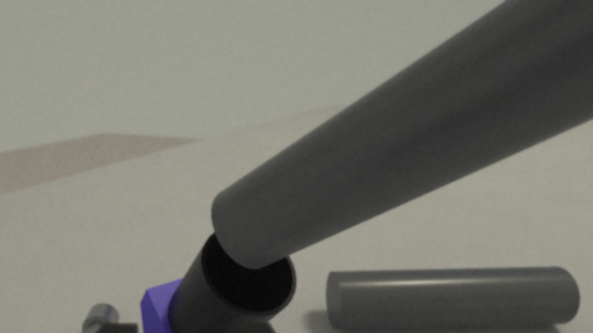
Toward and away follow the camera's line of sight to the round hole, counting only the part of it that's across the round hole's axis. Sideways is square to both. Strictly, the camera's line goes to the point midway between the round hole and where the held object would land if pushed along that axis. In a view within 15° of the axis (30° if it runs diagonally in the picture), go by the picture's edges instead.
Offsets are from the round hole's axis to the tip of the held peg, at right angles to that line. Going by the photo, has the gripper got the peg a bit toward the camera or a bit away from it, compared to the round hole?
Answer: A bit away from the camera, 4.1 mm.
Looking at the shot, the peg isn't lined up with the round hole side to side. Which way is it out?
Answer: Left
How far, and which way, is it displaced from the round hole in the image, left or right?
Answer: 10.3 mm left
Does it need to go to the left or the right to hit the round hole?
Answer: right
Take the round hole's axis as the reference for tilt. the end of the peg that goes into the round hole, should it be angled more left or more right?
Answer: right
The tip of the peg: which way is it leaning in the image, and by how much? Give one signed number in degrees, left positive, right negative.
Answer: 19°
